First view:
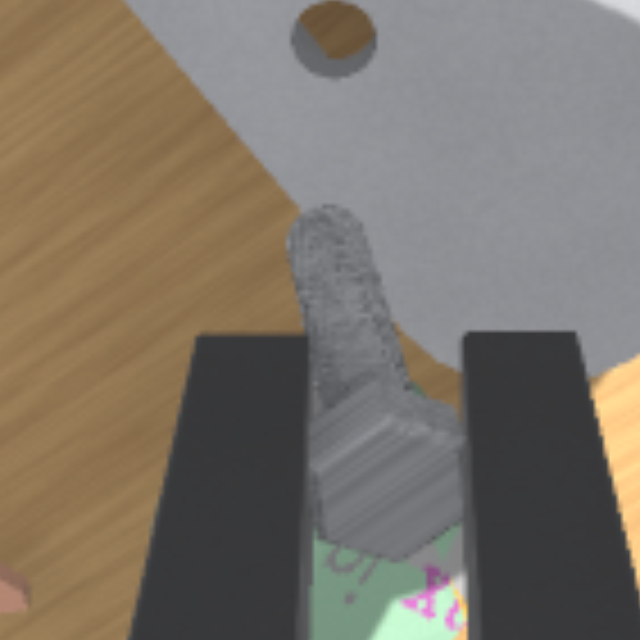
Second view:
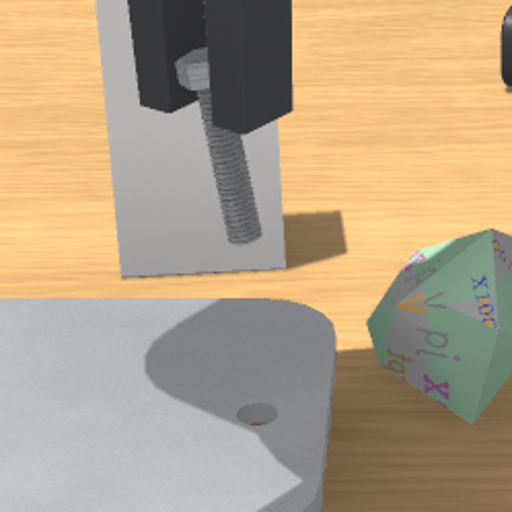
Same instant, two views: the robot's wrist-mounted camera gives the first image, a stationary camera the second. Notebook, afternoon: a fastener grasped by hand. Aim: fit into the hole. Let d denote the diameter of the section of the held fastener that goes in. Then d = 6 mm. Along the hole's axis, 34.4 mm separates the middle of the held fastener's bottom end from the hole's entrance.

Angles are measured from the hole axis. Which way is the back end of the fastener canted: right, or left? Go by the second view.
It's canted left.

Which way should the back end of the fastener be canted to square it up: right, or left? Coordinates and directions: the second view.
It should be canted right.

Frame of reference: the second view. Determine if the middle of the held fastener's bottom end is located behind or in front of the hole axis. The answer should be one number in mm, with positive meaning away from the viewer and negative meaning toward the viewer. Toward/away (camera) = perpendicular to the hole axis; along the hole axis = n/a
0

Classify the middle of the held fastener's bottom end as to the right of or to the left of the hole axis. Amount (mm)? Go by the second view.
0 mm

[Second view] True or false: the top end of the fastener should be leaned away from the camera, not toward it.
False

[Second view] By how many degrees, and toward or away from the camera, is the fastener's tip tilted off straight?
3 degrees, toward the camera.

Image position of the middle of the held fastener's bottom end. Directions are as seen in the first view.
(326, 239)

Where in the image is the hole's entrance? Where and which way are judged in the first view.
(334, 39)

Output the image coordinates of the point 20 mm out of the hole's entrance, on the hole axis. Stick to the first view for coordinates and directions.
(329, 148)

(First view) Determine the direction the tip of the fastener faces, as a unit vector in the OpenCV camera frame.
[-0.14, -0.47, 0.87]

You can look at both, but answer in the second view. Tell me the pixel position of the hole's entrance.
(257, 414)

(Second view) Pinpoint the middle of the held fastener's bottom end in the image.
(245, 238)

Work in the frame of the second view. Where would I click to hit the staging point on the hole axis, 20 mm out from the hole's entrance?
(250, 313)

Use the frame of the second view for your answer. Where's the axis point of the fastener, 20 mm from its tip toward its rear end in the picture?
(222, 128)

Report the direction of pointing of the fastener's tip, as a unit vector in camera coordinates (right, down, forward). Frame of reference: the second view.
[0.21, 0.93, 0.30]

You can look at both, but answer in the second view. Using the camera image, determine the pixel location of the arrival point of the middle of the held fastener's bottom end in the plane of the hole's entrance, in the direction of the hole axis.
(256, 414)

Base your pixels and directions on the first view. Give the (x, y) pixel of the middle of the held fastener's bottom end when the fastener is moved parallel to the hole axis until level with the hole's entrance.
(334, 38)

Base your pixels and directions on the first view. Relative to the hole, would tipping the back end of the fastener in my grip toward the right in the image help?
No

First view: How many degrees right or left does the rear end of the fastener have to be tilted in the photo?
8° left.
